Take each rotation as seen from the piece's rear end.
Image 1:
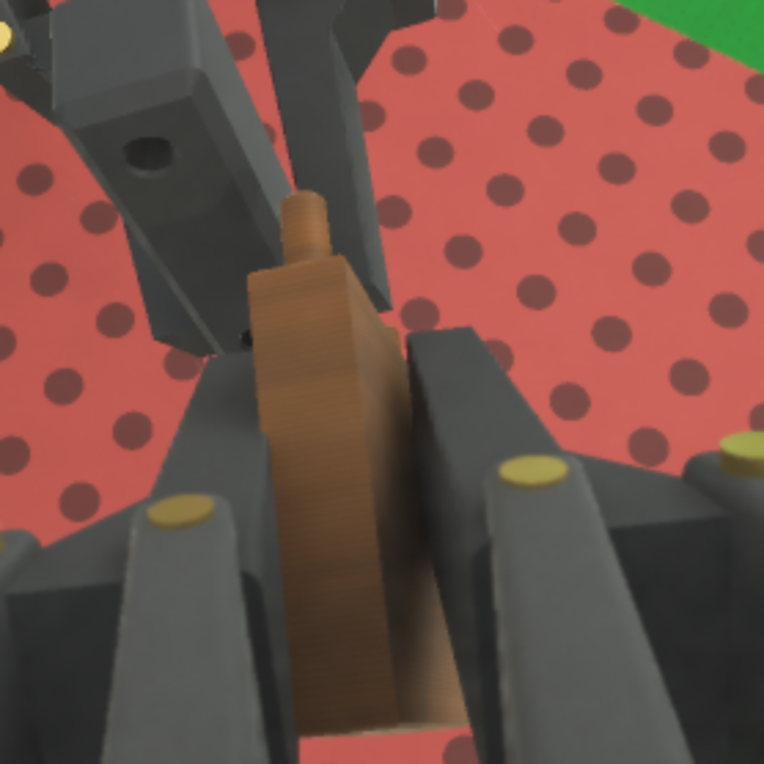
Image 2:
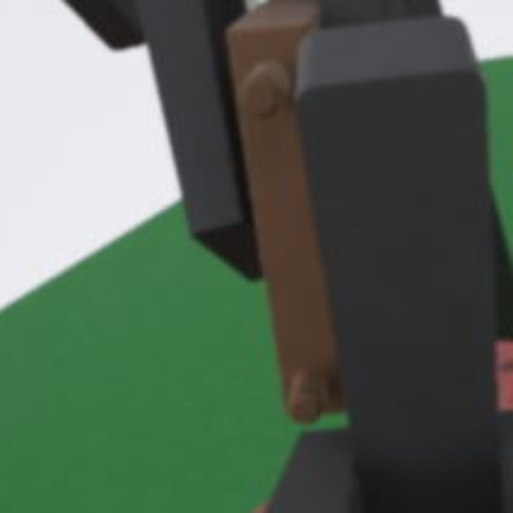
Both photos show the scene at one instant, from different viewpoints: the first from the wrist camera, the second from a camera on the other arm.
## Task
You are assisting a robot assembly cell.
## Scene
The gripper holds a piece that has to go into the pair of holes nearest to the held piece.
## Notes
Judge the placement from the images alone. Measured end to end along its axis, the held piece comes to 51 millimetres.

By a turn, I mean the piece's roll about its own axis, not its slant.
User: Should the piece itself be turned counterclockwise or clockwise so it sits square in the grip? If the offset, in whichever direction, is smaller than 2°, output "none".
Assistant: Clockwise
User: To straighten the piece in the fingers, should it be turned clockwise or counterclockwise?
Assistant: Clockwise
